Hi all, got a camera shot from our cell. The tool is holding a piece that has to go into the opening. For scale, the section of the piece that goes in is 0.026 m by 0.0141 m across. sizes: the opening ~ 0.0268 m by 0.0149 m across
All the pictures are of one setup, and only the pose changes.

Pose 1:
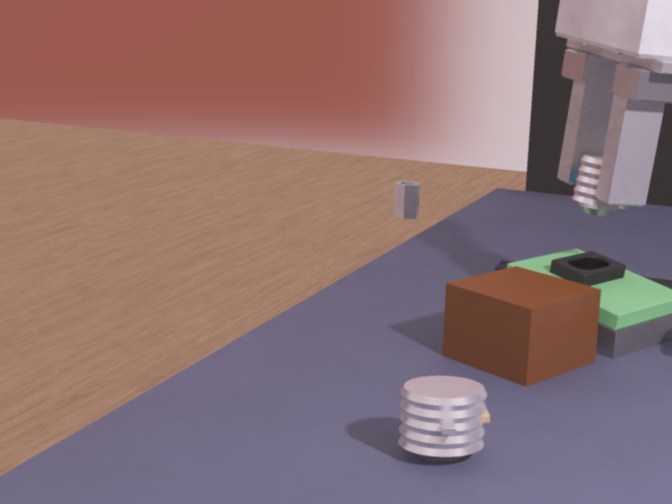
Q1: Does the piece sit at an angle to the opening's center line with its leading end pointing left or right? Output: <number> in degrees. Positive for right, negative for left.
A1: -2
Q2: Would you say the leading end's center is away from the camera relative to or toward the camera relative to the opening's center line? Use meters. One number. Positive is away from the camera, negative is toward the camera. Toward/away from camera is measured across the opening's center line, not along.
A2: 0.002
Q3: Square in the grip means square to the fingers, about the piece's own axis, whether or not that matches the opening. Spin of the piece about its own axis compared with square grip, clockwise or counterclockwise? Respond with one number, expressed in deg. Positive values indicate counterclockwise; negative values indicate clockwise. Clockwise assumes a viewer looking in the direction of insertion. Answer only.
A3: 21
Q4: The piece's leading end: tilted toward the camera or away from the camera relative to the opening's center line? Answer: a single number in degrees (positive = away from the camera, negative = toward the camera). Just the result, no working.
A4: -11
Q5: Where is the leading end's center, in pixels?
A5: [596, 214]
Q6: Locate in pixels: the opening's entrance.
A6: [589, 262]
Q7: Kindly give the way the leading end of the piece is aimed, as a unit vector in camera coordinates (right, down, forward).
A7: [-0.19, 0.97, 0.18]

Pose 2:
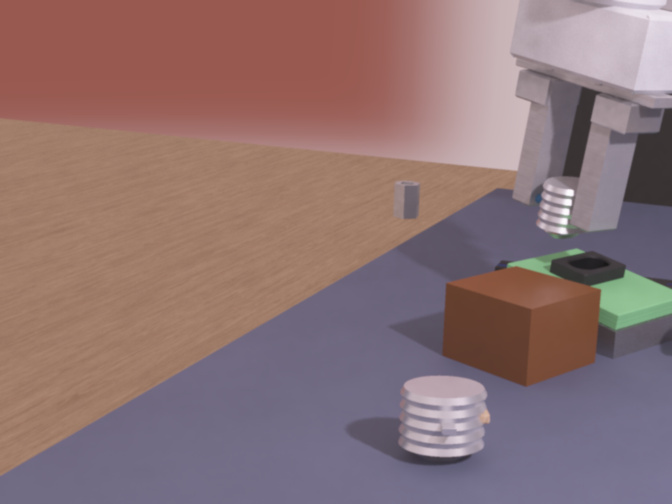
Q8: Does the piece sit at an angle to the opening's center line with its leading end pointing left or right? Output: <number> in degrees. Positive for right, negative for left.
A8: 0
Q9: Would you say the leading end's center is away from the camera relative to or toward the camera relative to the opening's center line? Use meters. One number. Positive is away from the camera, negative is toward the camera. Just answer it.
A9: 0.001
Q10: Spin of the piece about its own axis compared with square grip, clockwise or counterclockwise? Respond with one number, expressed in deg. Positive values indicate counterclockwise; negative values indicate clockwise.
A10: 0
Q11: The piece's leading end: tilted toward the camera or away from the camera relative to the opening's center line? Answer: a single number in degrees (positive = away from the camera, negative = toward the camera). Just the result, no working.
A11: 0
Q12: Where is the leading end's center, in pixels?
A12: [562, 235]
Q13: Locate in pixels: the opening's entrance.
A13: [589, 262]
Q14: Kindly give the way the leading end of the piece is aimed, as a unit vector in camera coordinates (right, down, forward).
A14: [-0.11, 0.93, 0.34]

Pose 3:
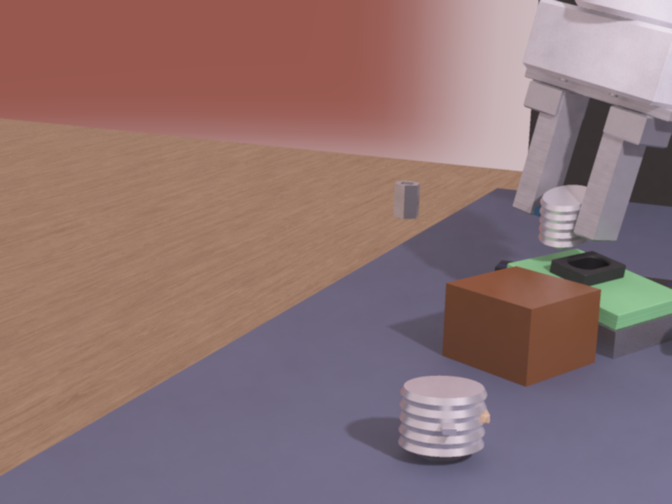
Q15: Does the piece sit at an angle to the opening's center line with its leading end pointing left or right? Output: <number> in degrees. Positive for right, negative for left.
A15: 6
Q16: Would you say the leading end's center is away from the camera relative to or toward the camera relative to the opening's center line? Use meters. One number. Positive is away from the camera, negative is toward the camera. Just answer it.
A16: 0.011
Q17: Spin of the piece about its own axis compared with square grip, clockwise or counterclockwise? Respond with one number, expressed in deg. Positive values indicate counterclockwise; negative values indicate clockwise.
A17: 0
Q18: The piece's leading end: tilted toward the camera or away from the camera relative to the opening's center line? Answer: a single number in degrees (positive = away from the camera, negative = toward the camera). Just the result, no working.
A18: 8
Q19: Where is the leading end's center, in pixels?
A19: [565, 244]
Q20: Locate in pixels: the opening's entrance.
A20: [589, 262]
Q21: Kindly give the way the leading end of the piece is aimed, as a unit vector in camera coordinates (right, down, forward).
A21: [0.04, 0.89, 0.45]

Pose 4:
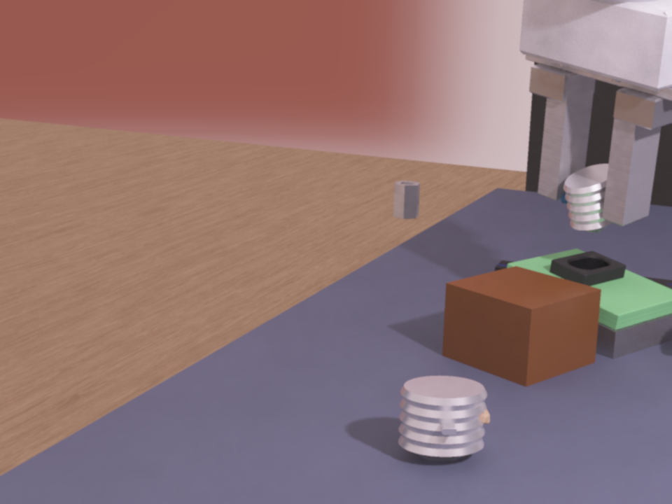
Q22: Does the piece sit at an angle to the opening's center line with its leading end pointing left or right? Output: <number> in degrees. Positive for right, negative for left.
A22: 19
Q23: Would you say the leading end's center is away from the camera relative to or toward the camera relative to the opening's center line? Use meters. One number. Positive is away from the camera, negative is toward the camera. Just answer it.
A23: 0.002
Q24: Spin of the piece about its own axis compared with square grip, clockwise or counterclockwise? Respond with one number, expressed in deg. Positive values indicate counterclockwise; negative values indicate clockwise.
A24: 2
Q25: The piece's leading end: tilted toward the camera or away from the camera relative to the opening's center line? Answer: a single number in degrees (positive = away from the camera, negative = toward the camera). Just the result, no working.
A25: 9
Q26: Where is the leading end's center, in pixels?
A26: [599, 226]
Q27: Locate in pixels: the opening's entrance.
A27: [589, 262]
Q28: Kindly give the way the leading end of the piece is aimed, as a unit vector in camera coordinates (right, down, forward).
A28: [0.25, 0.89, 0.39]
